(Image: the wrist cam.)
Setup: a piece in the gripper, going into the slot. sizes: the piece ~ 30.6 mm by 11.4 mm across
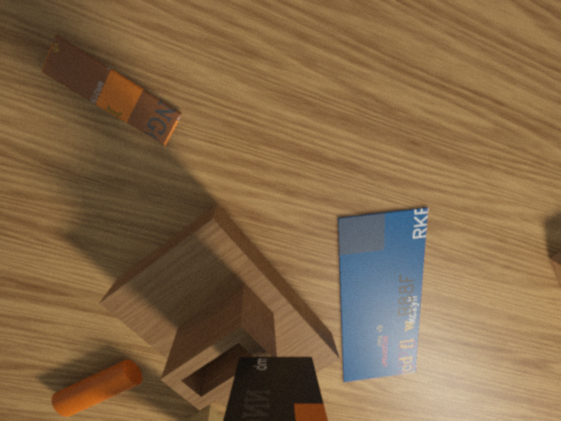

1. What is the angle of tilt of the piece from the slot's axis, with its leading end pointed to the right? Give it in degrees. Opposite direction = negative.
4
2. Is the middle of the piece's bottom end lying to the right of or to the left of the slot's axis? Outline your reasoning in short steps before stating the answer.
Leading end at (275, 369), slot at (219, 370)
Gap along the axis ≈ 4.0 mm
Pushed straight in, it lands at (275, 361)
Its miss has a component of 55.7 px to the right
Scale that way ≈ 2.31 px/mm
Offset = 55.7 / 2.31 = 24.1 mm
Final answer: right
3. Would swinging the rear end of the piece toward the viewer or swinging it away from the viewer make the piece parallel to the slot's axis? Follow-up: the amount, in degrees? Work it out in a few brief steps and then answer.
If it were straight, the piece would be seen about 48° from end-on
It's seen about 26° from end-on
Its rear end leans 48 - 26 = 22° toward the viewer, so its leading end points away from the viewer
Final answer: away, 22 degrees
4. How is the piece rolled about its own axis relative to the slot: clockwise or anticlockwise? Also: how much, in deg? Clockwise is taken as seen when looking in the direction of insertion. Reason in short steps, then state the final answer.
Across its leading end, its midline runs from (241, 369) to (310, 369)
Matched to the slot, that would run from (248, 390) to (303, 348)
So it's rolled about 38° clockwise
Final answer: clockwise, 38 degrees
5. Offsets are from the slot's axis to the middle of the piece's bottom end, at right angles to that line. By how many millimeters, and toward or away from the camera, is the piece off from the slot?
4.7 mm toward the camera.
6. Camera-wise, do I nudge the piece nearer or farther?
farther
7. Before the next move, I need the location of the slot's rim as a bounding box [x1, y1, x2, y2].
[180, 342, 258, 397]
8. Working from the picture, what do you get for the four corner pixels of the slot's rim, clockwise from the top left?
(180, 380), (238, 342), (258, 360), (200, 397)
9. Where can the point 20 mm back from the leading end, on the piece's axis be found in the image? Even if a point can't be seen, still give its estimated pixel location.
(275, 397)
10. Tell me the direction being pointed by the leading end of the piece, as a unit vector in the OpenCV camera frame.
[-0.01, 0.01, 1.00]
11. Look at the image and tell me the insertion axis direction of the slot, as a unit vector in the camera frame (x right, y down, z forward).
[-0.07, -0.35, 0.93]
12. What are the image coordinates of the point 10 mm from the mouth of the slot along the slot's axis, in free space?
(216, 391)
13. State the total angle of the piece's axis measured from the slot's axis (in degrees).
21 degrees
